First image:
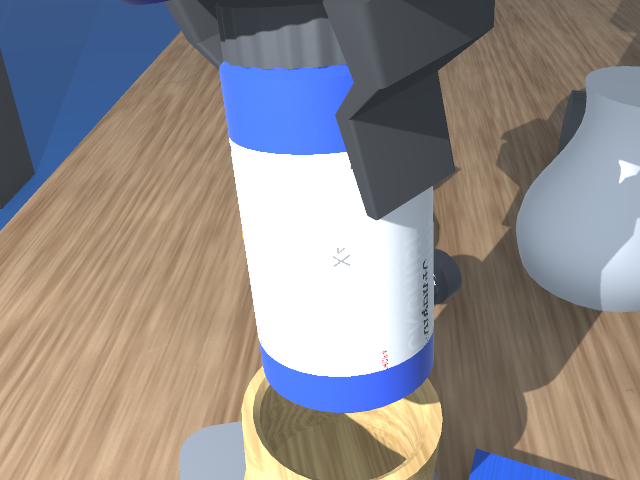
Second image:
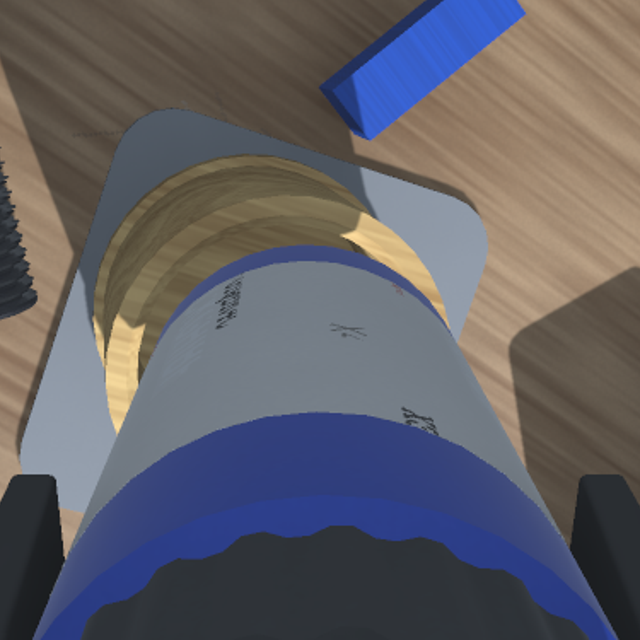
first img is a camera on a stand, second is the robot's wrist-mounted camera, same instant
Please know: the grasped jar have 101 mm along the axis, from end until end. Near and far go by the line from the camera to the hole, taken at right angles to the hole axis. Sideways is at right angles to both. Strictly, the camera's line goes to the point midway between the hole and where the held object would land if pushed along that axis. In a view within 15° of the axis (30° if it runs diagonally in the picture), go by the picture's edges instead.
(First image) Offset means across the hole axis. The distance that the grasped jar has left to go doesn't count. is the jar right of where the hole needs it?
yes
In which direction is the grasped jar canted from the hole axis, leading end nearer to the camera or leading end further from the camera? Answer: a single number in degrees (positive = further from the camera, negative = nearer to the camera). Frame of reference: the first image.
-9
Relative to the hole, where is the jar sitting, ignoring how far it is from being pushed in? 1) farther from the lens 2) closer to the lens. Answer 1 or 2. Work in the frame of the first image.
1
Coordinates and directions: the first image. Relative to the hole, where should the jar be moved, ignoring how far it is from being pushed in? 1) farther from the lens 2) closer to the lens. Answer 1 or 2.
2
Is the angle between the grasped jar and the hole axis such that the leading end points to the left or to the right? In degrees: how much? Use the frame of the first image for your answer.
Right, 6 degrees
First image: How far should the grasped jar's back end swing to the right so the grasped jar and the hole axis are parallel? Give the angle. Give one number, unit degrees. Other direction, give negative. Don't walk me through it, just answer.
6
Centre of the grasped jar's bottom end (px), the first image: (348,360)
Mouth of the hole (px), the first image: (341,406)
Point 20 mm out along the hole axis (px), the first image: (343,360)
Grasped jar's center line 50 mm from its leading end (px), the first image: (335,203)
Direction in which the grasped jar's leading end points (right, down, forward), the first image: [0.09, 0.90, 0.42]
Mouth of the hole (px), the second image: (283,369)
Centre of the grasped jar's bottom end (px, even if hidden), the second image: (305,397)
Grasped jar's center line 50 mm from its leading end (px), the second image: (313,558)
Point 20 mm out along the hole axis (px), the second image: (307,410)
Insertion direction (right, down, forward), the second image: [-0.18, -0.14, 0.97]
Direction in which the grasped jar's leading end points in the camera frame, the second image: [0.00, -0.14, 0.99]
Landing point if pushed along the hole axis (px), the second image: (283,359)
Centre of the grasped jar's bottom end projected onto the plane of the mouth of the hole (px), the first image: (346,404)
